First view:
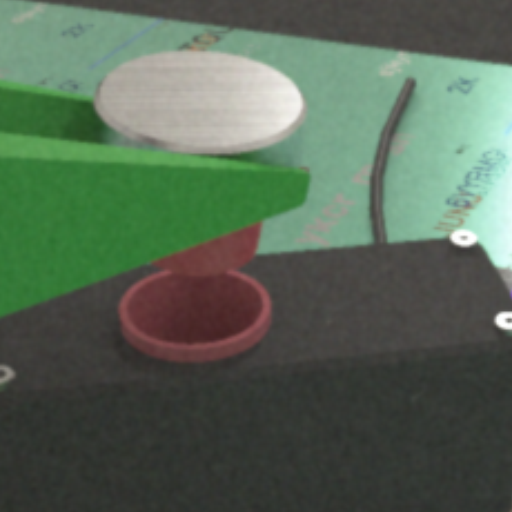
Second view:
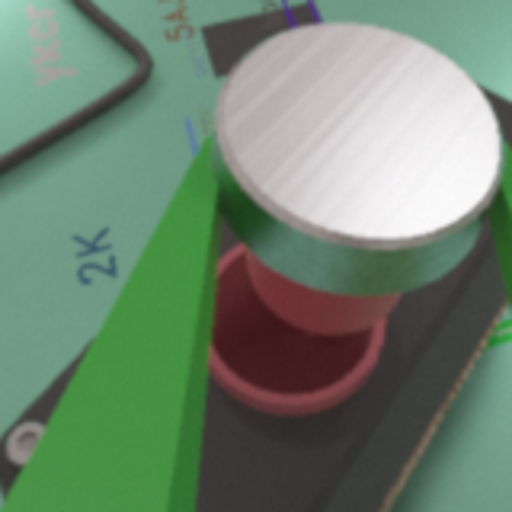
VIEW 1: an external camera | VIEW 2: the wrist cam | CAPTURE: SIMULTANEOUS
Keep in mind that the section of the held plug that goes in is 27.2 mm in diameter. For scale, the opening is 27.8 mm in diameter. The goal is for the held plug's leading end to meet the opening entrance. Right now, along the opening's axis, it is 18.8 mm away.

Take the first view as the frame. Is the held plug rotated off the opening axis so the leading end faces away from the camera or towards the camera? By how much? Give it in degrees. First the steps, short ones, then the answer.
If it were straight, the held plug would be seen about 59° from end-on
It's seen about 56° from end-on
Its rear end leans 59 - 56 = 3° towards the camera, so its leading end points away from the camera
So: 3° away
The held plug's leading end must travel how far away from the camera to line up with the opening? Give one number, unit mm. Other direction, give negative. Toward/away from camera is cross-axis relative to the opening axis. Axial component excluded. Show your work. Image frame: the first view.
The first view: leading end at [197, 240], opening at [195, 305]
The second view: leading end at [326, 260], opening at [291, 311]
Let g be the gap along the axis, d the offset away from the first view's camera, and s the offset to the right in the first view
s ≈ 1.0 mm
In the first view it looks 12.7 mm out along the axis: 0.83 g + 0.55 d = 12.7
In the second view it looks 4.8 mm across the axis (right is positive): -0.79 d + 0.61 s = 4.8
Solving: g = 18.8 mm, d = -5.3 mm
So: 5.3
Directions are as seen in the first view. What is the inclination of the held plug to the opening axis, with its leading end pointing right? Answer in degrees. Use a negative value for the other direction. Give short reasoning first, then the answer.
Leading end at [197, 240]
30 mm back along its center line: [201, 103]
If it were straight, that would be at [190, 98]
The difference has a component of 11.3 px right
At about 5.56 px/mm, that's 11.3 / 5.56 = 2.0 mm
Its rear end leans asin(2.0 / 30) = 4° that way, so its leading end points left
So: -4
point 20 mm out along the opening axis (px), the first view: [191, 221]
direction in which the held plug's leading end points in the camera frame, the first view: [-0.12, 0.81, 0.58]
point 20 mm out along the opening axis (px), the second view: [295, 239]
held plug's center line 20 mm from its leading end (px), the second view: [348, 175]
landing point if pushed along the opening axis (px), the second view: [320, 327]
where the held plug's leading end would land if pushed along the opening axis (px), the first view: [200, 319]
